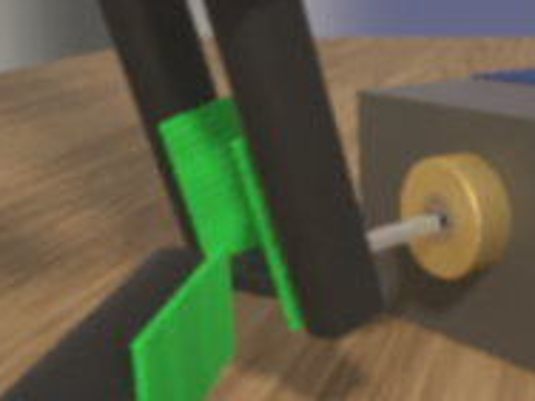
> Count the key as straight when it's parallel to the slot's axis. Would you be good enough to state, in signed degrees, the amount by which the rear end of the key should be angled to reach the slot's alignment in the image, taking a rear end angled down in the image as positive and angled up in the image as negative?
-4°
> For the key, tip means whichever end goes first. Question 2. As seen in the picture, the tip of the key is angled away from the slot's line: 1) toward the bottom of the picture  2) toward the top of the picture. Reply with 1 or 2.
2
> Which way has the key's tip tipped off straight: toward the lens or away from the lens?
Away from the lens, by 7°.
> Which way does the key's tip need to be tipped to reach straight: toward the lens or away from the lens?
Toward the lens, by 7°.
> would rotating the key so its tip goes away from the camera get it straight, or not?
no
